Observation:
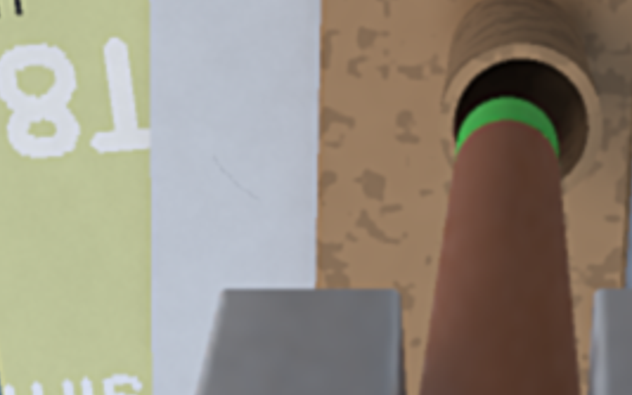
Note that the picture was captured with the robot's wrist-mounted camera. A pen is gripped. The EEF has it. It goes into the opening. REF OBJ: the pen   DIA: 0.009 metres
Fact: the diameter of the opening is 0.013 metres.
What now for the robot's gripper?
It's lined up and straight, so guide it straight in.
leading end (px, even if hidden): (507, 146)
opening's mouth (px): (520, 126)
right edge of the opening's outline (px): (588, 126)
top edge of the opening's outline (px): (521, 57)
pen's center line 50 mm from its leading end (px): (503, 267)
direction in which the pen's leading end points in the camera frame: [0.01, -0.34, 0.94]
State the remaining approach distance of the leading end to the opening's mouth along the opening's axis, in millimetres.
Unclear when looking along the axis: roughly 10 to 34 mm. A side view would help.
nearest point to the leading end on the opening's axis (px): (522, 153)
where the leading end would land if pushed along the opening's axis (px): (506, 120)
